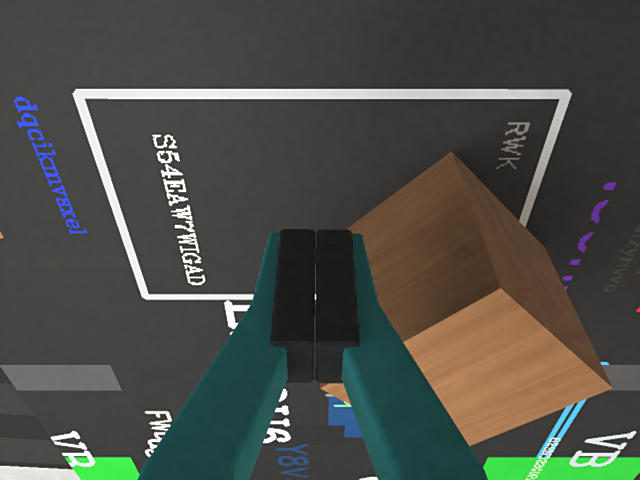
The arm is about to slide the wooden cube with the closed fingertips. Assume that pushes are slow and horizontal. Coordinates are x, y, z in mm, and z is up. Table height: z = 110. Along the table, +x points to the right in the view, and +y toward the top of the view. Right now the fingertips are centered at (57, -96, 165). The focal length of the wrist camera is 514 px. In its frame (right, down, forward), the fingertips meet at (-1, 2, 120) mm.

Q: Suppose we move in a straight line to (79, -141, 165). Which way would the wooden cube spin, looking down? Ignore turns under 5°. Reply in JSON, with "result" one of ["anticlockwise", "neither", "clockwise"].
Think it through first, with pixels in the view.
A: The push goes from (315, 249) to (391, 362).
In the view, it goes mostly down.
The center of mass is at (447, 309). Projected to the push's height, it's at (462, 373).
The push's line passes left of the center of mass.
Pushing down, left of the center of mass, turns it counterclockwise.
Answer: {"result": "anticlockwise"}

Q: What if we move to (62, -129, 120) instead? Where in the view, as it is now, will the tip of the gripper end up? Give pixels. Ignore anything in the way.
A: (331, 228)

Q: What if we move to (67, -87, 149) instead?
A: (355, 174)
